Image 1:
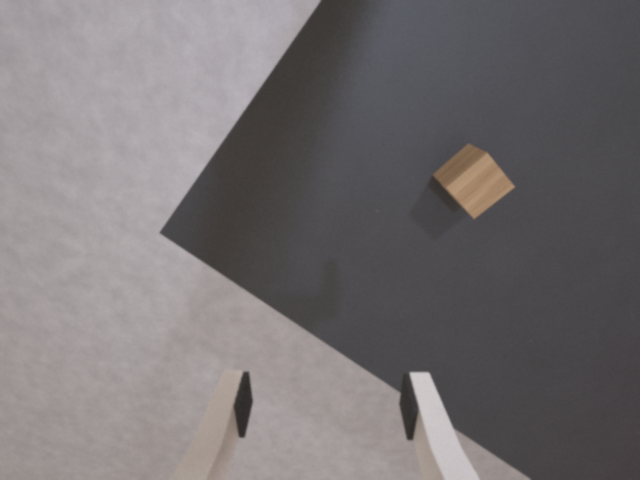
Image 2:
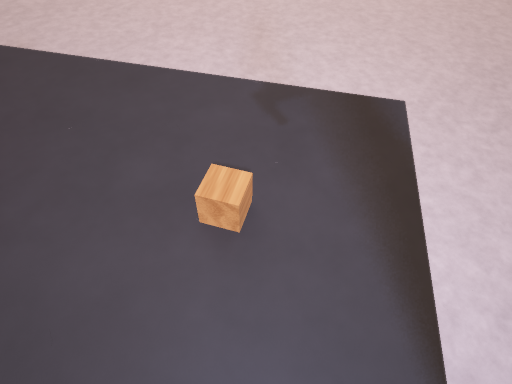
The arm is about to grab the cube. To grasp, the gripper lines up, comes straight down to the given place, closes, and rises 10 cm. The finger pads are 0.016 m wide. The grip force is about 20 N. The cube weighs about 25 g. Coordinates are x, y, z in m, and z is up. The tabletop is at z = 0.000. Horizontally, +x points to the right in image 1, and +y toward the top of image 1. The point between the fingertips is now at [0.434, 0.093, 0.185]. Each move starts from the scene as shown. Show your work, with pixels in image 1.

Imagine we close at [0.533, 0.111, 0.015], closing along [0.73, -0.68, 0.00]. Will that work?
Open fingertips: [429, 171] and [472, 217]
Their height above the table: 0.015 m
Way in: clear.
The fingers overlap it by 0.019 m from their tips.
Width at the pads: 0.034 m
Once gripped, the pads press on it head-on.
Weight: about 25 g
Center of mass: [471, 180], 0.015 m horizontally from the middle of where it's gripped
The pads can hold that.
Answer: Yes.

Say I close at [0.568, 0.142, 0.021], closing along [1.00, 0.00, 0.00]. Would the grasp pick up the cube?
Open fingertips: [472, 158] and [548, 158]
Their height above the table: 0.021 m
Way in: a finger hits the cube at [476, 172].
Answer: No

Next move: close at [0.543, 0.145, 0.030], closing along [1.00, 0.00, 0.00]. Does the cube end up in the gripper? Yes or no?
Open fingertips: [441, 156] and [520, 156]
Their height above the table: 0.030 m
Way in: clear.
The fingers overlap it by 0.005 m from their tips.
They meet a corner or a slope.
That's too steep for friction to hold.
Answer: No

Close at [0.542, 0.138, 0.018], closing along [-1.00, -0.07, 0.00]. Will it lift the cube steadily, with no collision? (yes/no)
Open fingertips: [434, 164] and [509, 159]
Their height above the table: 0.018 m
Way in: clear.
The fingers overlap it by 0.017 m from their tips.
They meet a corner or a slope.
That's too steep for friction to hold.
Answer: no

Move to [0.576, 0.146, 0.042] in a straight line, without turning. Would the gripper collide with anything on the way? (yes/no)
Path of the gripper's tip: [325, 387] to [538, 159]
Height above the table: 0.185 m to 0.042 m
Nothing is in the way.
Answer: no

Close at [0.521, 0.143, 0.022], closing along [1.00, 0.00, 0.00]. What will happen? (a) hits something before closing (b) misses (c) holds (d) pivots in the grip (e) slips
Open fingertips: [407, 156] and [483, 156]
Their height above the table: 0.022 m
Way in: a finger hits the cube at [488, 170].
Answer: a
